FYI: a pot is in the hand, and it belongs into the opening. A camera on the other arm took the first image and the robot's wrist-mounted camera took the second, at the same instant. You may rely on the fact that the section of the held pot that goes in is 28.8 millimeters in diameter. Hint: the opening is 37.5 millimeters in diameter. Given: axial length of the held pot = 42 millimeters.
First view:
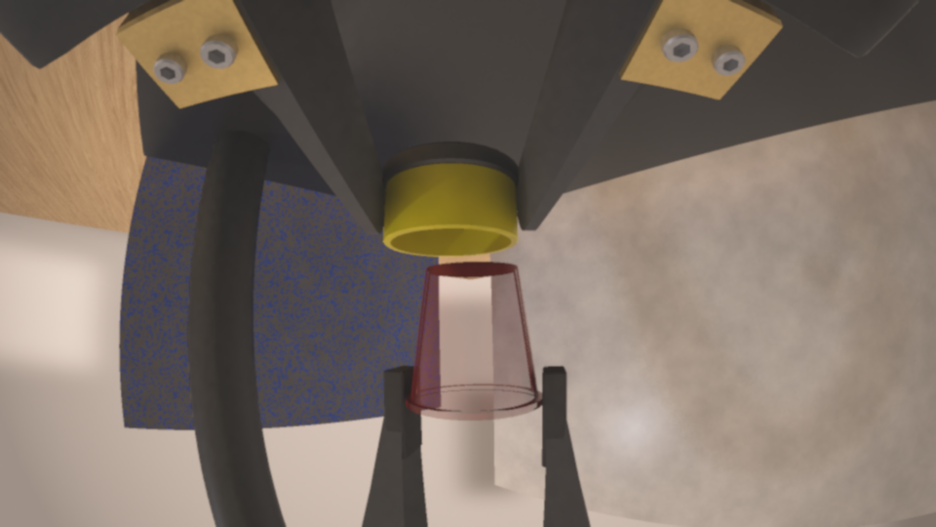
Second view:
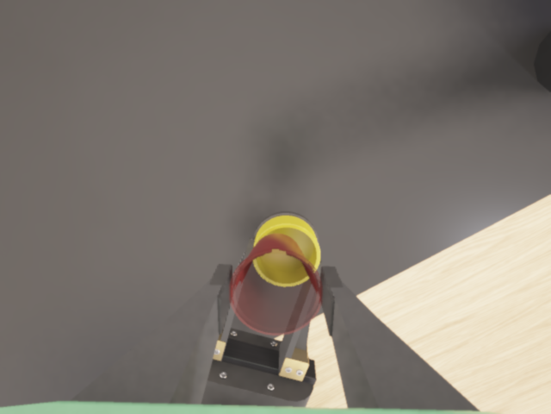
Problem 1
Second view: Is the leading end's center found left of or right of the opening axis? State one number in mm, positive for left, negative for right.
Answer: 5.8

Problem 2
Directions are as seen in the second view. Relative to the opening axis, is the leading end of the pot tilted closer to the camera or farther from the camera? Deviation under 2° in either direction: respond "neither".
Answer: neither

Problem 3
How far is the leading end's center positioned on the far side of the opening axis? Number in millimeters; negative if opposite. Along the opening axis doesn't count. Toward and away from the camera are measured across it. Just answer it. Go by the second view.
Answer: -3.4
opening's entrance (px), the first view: (450, 244)
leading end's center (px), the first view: (472, 269)
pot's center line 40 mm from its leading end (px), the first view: (474, 397)
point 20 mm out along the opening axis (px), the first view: (451, 309)
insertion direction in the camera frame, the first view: [-0.02, -0.99, 0.17]
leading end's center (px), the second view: (276, 256)
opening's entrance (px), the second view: (286, 256)
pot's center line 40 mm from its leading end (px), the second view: (276, 292)
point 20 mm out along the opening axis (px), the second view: (287, 271)
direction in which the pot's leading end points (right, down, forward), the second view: [0.01, -0.24, 0.97]
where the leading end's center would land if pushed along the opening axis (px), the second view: (276, 251)
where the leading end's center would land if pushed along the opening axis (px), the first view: (471, 245)

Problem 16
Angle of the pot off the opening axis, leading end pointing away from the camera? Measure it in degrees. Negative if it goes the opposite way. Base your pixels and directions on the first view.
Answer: -1

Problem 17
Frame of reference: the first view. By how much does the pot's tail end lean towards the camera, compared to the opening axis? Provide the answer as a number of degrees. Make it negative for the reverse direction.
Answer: -1
